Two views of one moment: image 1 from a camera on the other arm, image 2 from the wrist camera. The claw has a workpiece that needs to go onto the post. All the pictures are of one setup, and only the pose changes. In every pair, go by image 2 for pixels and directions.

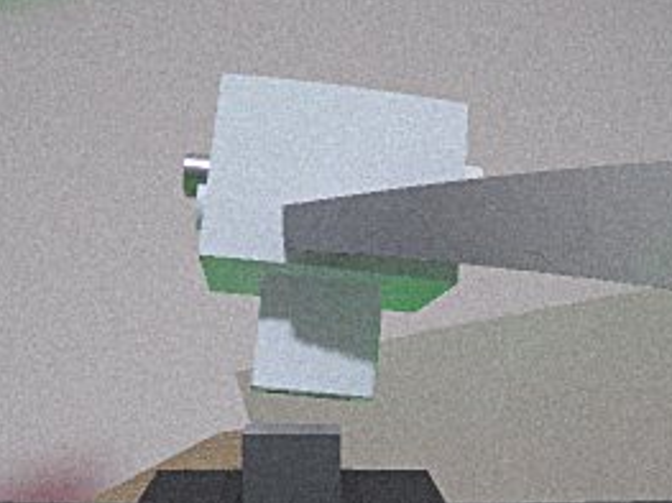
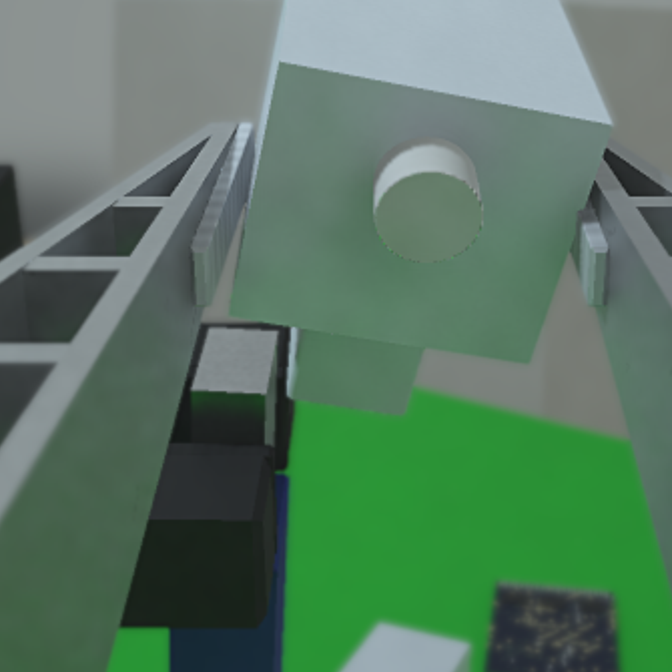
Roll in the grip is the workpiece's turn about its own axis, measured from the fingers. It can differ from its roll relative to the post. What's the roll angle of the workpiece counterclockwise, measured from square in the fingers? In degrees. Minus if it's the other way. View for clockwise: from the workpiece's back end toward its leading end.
2
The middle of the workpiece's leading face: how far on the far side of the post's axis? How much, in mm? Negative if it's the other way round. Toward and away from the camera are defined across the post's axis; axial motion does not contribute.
-3.3
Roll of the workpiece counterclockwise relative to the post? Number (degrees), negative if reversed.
3
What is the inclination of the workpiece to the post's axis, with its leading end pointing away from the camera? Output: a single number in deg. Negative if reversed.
6
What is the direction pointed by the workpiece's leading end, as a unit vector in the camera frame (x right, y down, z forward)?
[-0.22, 0.88, 0.42]
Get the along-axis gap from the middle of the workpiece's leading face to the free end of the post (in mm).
2.8 mm

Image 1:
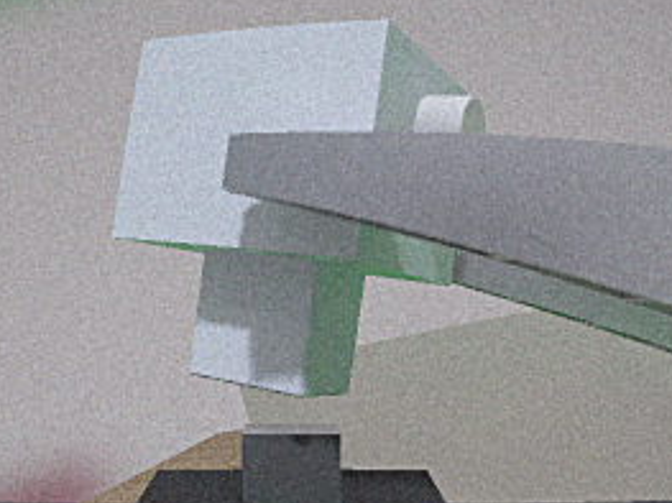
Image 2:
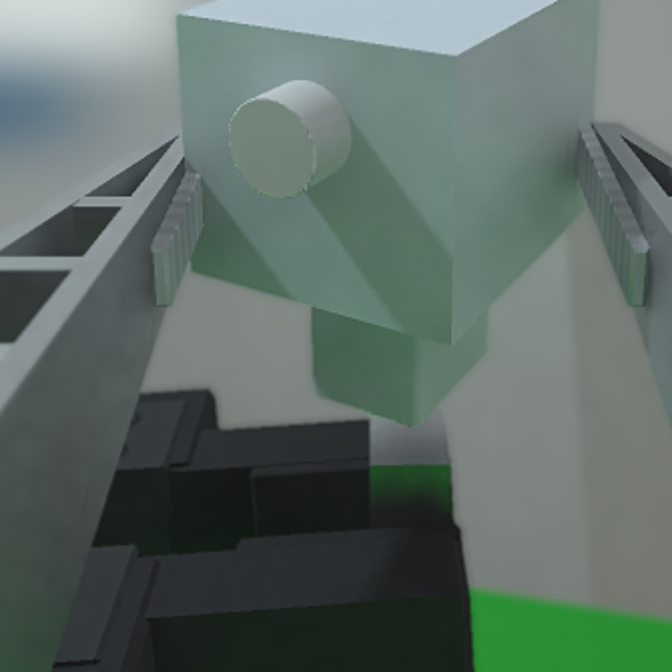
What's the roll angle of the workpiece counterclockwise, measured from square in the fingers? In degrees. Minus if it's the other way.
-29
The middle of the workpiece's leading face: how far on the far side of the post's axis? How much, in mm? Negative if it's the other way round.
2.9
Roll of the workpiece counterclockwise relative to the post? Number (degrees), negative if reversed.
-31
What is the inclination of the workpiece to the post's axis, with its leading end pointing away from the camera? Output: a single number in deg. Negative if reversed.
8
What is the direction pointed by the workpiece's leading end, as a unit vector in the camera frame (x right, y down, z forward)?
[0.00, 0.95, 0.30]
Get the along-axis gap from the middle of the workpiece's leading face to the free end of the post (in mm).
5.7 mm

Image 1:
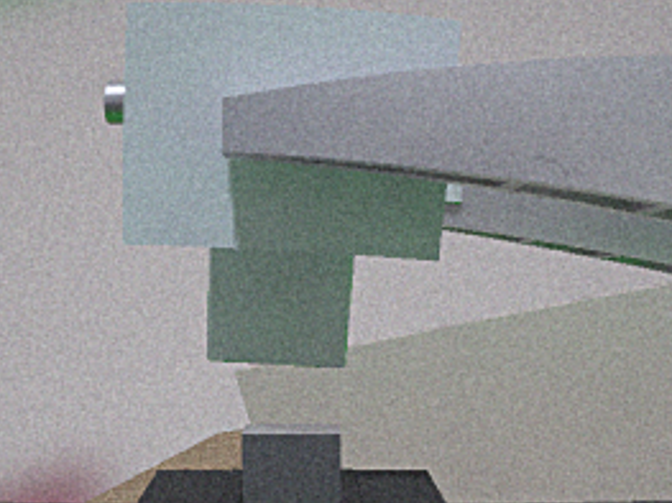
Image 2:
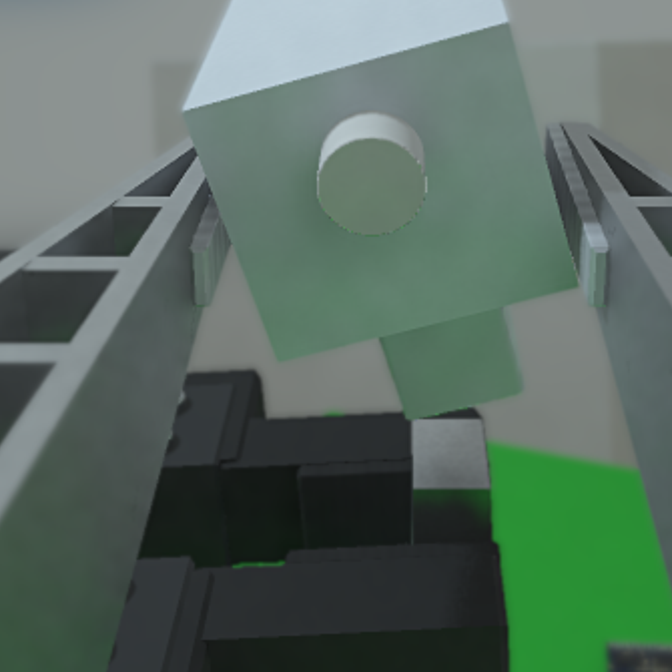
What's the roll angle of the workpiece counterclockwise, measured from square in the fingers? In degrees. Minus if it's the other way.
0
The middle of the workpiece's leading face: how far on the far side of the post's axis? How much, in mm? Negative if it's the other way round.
1.9
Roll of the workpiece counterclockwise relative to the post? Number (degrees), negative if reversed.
0
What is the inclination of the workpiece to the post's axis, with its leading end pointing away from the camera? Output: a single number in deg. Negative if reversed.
4
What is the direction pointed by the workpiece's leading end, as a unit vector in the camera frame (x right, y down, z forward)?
[0.28, 0.90, 0.34]
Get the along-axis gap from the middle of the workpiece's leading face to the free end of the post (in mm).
10.2 mm
